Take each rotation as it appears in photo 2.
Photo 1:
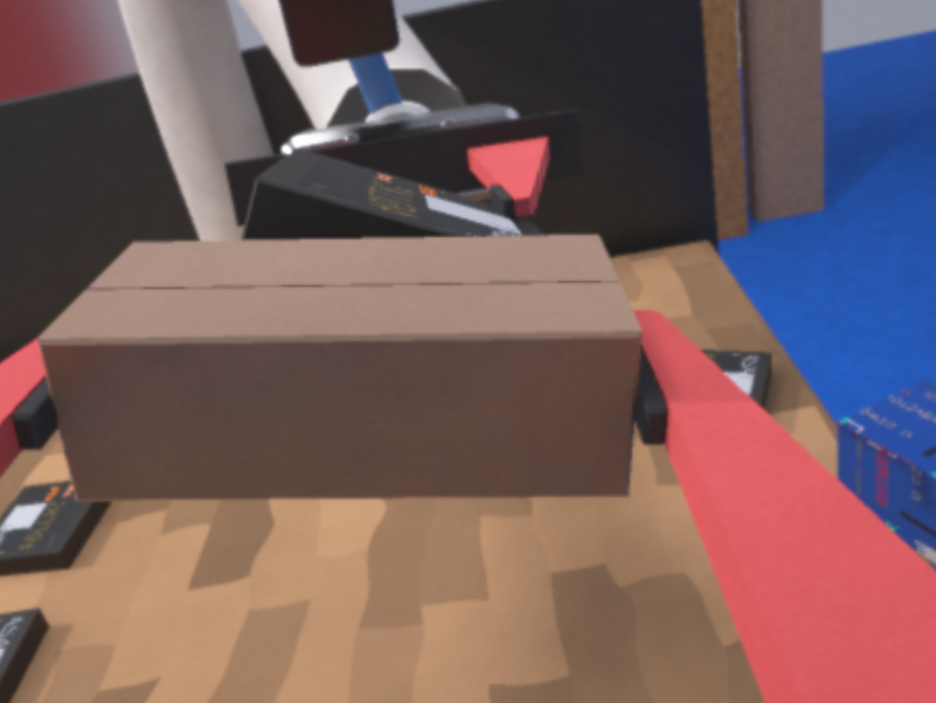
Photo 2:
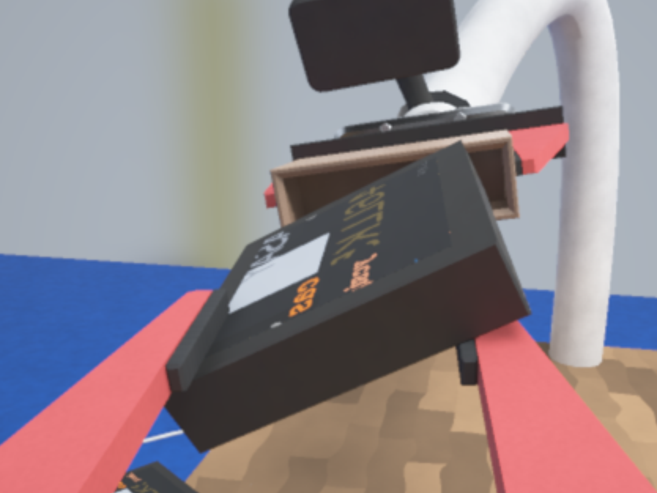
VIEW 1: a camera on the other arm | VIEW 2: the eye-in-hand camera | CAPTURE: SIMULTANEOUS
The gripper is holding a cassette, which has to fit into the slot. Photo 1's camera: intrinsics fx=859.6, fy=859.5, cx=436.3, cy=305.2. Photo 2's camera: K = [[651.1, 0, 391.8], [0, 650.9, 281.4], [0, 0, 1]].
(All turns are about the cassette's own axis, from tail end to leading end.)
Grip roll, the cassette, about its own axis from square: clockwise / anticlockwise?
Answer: Anticlockwise
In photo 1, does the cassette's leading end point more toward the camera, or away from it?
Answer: Toward
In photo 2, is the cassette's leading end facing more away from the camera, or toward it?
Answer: Away
